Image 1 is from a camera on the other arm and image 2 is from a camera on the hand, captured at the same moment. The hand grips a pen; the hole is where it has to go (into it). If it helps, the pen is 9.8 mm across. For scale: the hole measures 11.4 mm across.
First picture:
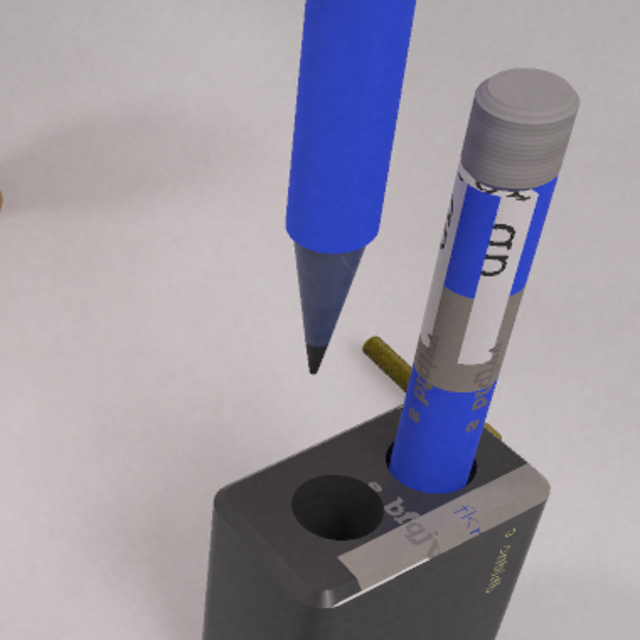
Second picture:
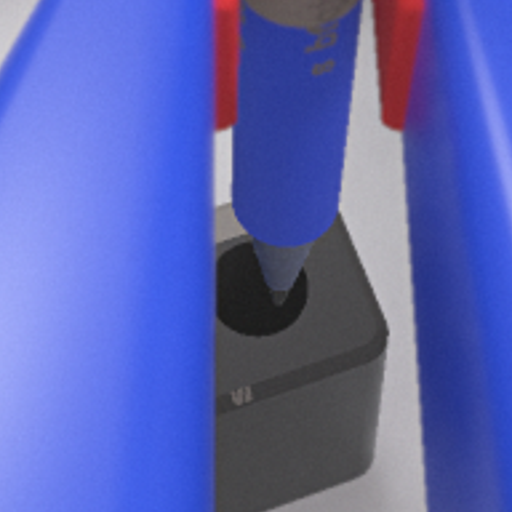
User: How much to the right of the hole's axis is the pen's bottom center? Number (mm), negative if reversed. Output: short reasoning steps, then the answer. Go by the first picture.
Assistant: Bottom at [313, 371], hole at [337, 506]
Gap along the axis ≈ 15.5 mm
Pushed straight in, it lands at [299, 464]
Its miss has a component of 44.8 px to the left
Scale that way ≈ 8.05 px/mm
Offset = 44.8 / 8.05 = 5.6 mm
So: -5.6

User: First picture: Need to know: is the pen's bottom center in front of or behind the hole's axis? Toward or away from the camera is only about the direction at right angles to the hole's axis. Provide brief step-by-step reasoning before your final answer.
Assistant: The first picture: bottom at [313, 371], hole at [337, 506]
The second picture: bottom at [278, 301], hole at [257, 287]
Let g be the gap along the axis, d the offset away from the first picture's camera, and s the offset to the right in the first picture
s ≈ -5.6 mm
In the first picture it looks 15.4 mm out along the axis: 0.7 g + 0.71 d + 0.02 s = 15.4
In the second picture it looks -1.4 mm out along the axis: 0.4 g - 0.82 d + 0.41 s = -1.4
Solving: g = 15.6 mm, d = 6.5 mm
So: Behind

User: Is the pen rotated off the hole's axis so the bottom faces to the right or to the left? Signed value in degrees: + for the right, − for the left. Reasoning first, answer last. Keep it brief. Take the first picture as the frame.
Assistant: Bottom at [313, 371]
30 mm back along its center line: [341, 151]
If it were straight, that would be at [348, 144]
The difference has a component of 5.3 px to the left
At about 10.07 px/mm, that's 5.3 / 10.07 = 0.5 mm
Its rear end leans asin(0.5 / 30) = 1° that way, so its bottom points to the right
So: +1

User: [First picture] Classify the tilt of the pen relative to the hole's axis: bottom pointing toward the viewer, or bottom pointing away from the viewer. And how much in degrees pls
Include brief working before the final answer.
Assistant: Bottom at [313, 371]
30 mm back along its center line: [341, 151]
If it were straight, that would be at [348, 144]
The difference has a component of 8.0 px toward the viewer
At about 5.4 px/mm, that's 8.0 / 5.4 = 1.5 mm
Its rear end leans asin(1.5 / 30) = 3° that way, so its bottom points away from the viewer
So: 3° away

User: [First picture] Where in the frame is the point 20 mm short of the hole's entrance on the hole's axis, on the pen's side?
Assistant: [360, 384]

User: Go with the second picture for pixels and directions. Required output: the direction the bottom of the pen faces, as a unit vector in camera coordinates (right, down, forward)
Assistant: [0.00, 0.66, 0.75]

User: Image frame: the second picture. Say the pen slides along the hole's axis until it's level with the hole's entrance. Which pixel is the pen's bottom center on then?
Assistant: [279, 360]
